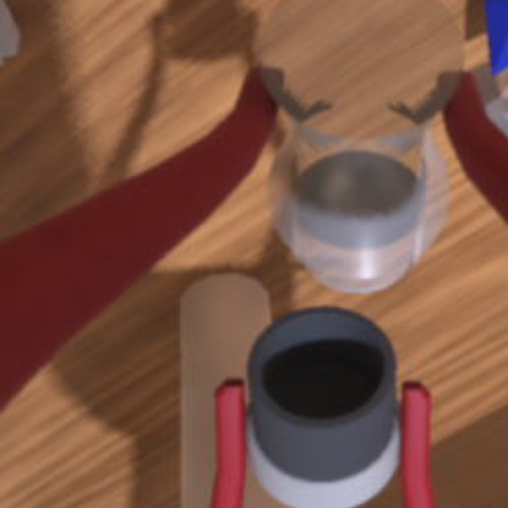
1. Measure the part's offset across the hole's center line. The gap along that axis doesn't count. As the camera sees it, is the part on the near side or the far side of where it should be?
the near side

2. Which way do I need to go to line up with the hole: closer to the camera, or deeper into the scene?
Deeper into the scene.

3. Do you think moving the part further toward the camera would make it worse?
Yes

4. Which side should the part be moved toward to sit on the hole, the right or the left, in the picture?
left

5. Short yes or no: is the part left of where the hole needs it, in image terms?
No

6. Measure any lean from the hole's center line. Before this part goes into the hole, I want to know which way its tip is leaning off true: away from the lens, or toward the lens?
Away from the lens
